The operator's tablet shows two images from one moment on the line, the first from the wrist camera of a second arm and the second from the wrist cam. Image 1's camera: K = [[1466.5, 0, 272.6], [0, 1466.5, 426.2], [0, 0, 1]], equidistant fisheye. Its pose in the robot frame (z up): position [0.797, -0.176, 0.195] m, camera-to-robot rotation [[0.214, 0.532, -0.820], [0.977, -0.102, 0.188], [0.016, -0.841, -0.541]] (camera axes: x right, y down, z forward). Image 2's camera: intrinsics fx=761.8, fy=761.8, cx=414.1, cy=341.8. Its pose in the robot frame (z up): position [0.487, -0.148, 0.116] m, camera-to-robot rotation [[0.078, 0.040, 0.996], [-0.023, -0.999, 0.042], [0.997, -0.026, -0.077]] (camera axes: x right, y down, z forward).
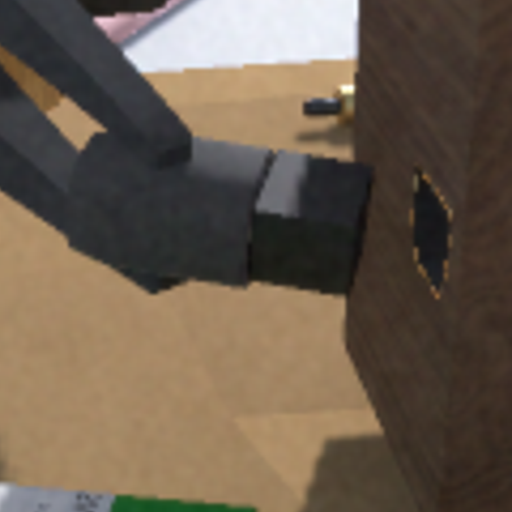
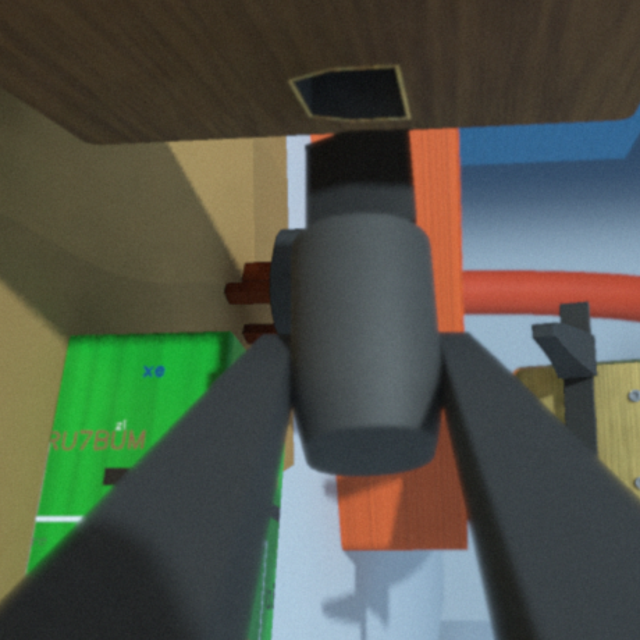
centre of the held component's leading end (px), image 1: (361, 235)
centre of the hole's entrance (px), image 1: (430, 233)
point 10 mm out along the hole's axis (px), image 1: (368, 236)
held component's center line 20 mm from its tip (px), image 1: (234, 214)
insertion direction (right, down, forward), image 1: [0.98, -0.08, 0.16]
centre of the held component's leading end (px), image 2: (358, 171)
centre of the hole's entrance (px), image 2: (352, 96)
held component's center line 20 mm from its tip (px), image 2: (363, 285)
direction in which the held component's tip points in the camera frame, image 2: [-0.07, -0.90, 0.44]
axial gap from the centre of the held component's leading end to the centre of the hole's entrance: 1.13 cm
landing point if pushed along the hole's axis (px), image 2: (356, 98)
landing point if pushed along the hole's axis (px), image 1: (431, 231)
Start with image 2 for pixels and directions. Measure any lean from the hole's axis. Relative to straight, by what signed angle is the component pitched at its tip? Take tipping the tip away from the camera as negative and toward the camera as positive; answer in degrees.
-21.8°
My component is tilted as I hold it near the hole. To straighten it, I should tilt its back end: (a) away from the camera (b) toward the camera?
a
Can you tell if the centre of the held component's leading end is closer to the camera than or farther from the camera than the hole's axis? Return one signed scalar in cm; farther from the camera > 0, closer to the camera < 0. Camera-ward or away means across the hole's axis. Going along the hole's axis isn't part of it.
+0.07
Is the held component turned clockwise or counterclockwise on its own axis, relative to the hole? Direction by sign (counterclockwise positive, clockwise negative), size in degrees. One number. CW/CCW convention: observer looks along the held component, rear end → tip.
-8.0
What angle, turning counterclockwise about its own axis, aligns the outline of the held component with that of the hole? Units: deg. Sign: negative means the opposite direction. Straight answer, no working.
+8.0
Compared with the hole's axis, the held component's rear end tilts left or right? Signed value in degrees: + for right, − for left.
+1.3
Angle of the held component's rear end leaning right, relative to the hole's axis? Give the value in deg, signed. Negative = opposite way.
+1.3
